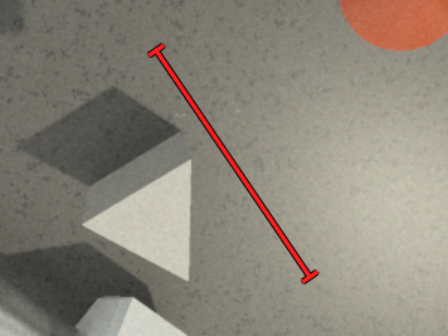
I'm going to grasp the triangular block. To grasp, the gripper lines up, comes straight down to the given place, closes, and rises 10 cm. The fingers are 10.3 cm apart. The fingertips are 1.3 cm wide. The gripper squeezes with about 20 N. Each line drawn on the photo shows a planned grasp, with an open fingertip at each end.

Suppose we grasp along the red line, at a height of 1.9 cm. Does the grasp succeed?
No.
